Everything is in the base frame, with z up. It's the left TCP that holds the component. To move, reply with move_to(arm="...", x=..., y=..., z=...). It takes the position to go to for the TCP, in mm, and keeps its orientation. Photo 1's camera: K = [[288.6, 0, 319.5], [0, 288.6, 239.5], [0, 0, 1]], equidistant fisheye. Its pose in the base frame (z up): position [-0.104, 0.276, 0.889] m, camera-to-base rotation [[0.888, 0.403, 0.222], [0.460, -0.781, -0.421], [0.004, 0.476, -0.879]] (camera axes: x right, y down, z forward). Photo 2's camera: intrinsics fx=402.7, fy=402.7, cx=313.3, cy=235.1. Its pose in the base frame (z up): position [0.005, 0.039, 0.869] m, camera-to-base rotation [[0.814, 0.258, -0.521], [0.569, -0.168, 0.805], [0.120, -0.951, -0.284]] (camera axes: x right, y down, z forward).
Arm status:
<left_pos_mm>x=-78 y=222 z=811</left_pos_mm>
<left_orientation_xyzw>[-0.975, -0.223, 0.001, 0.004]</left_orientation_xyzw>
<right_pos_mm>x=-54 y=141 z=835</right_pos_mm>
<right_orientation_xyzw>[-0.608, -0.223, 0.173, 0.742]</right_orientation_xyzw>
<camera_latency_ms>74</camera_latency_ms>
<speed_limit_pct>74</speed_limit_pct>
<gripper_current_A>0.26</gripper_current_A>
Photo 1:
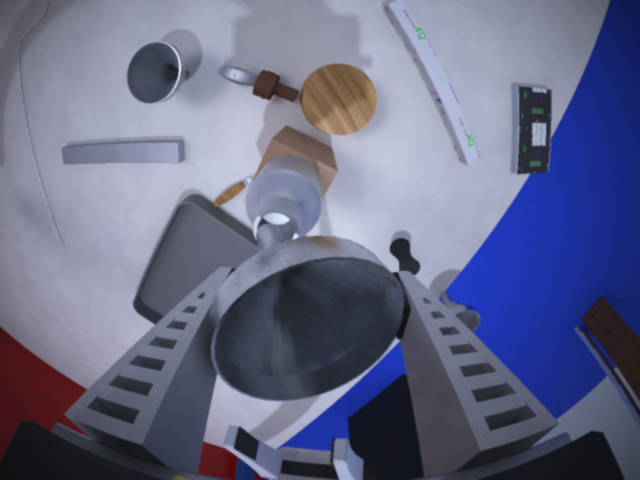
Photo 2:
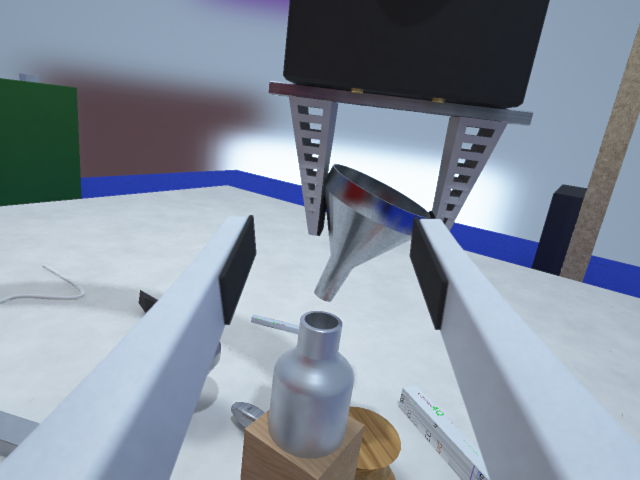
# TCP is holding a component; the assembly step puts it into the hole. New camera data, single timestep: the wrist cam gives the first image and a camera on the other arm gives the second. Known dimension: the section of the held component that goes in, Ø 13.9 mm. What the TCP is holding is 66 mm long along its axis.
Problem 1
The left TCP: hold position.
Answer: move_to(arm="left", x=-78, y=222, z=811)
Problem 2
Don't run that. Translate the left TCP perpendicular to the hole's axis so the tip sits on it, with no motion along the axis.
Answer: move_to(arm="left", x=-75, y=219, z=811)
